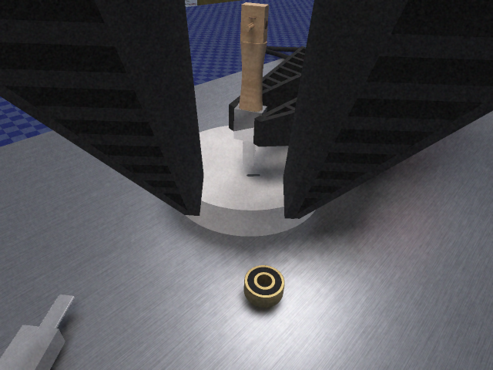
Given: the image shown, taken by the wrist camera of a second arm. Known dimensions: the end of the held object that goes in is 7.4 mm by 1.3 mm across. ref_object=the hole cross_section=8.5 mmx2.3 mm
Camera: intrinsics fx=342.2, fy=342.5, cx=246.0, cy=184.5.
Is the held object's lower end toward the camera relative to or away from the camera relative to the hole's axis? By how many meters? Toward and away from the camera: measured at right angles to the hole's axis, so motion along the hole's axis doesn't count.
toward, 0.008 m
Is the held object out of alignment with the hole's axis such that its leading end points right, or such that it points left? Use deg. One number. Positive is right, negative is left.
0
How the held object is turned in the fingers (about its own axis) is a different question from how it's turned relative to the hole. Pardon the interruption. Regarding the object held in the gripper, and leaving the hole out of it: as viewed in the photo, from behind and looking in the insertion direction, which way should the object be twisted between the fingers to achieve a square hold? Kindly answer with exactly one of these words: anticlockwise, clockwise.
clockwise
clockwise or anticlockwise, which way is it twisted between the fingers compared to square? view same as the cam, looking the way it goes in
anticlockwise
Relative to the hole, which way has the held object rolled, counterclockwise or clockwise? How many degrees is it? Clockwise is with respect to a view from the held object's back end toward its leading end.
Hard to tell from this view: probably between 29° clockwise and 6° counterclockwise. A closer look or another angle would help.
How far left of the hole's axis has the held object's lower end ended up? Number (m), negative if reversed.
0.003
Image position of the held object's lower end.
(248, 164)
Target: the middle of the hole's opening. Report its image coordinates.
(253, 175)
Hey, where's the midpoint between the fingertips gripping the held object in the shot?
(243, 125)
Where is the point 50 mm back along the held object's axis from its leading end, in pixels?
(252, 79)
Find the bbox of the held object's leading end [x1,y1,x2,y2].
[241, 162, 254, 166]
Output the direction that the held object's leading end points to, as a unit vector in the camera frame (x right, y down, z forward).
[-0.03, 0.80, 0.59]
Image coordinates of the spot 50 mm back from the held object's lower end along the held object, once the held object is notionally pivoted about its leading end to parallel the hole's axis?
(251, 79)
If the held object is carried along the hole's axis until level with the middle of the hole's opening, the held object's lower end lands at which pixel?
(247, 182)
